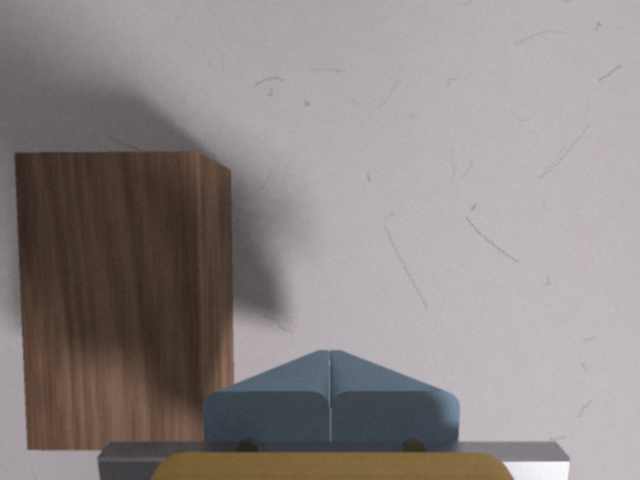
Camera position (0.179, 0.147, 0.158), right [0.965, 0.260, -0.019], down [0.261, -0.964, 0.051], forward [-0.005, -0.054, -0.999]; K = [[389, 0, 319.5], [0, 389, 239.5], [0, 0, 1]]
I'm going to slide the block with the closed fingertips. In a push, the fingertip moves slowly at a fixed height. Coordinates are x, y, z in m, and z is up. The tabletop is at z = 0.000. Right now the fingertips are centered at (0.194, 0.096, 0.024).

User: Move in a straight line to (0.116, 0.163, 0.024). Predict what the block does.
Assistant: It slides, and turns counterclockwise by about 25° (seen from above).
